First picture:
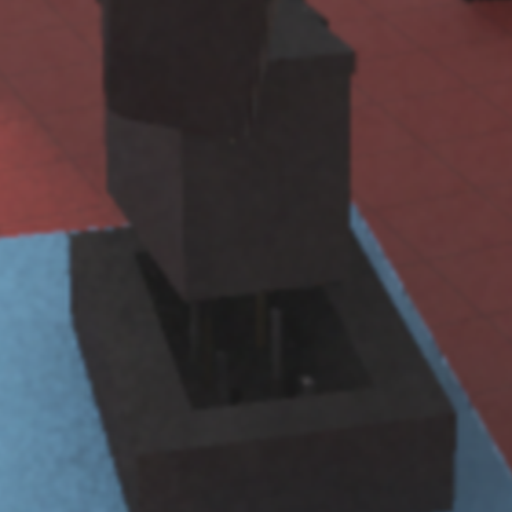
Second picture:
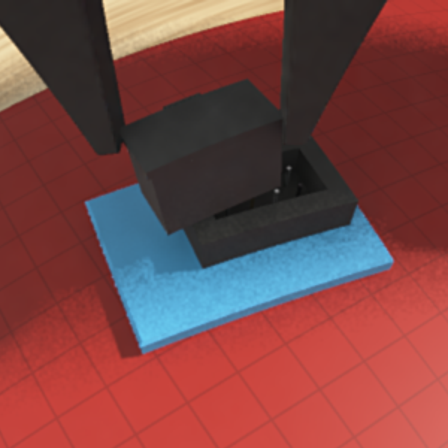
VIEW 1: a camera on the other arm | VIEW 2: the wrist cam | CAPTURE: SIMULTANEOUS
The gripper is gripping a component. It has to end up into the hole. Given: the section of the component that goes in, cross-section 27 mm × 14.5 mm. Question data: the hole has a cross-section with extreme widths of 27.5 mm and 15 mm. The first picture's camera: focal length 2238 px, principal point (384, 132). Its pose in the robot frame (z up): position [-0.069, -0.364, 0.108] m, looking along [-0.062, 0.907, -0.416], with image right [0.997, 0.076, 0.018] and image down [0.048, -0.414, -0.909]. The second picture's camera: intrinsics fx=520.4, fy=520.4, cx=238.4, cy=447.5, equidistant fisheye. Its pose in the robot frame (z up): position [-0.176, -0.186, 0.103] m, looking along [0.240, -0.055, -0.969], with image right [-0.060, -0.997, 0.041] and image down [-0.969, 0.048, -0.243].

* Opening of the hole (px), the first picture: (248, 316)
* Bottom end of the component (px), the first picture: (222, 237)
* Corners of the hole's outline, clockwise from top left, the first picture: (133, 252), (296, 234), (375, 387), (192, 410)
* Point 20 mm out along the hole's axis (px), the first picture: (246, 100)
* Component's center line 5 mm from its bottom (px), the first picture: (221, 184)
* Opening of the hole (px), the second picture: (259, 180)
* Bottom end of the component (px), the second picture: (210, 189)
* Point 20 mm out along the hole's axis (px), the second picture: (267, 115)
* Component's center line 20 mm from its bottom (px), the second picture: (200, 123)
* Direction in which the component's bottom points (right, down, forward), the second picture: [0.05, 0.22, 0.97]
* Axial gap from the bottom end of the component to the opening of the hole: 1.5 mm
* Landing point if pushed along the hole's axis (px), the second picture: (210, 193)
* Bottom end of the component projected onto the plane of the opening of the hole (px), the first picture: (222, 252)
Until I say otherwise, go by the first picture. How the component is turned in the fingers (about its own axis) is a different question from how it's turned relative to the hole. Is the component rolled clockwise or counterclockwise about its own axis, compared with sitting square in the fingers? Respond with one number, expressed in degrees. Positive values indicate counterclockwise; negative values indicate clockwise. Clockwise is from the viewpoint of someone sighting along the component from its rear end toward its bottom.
+26
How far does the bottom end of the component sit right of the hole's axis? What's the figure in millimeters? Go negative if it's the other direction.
-2.2
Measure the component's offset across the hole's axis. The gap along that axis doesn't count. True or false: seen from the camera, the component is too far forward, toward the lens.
False
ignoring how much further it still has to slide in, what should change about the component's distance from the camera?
make it closer
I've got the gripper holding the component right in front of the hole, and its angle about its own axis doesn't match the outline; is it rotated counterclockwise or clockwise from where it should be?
It's rotated 5° counterclockwise from where it should be.
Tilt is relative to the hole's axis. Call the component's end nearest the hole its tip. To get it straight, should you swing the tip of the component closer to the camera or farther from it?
farther
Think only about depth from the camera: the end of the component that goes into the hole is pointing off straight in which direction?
Toward the camera
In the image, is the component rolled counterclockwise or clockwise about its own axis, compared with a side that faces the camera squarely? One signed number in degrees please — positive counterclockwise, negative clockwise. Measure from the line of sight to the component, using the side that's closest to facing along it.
+16
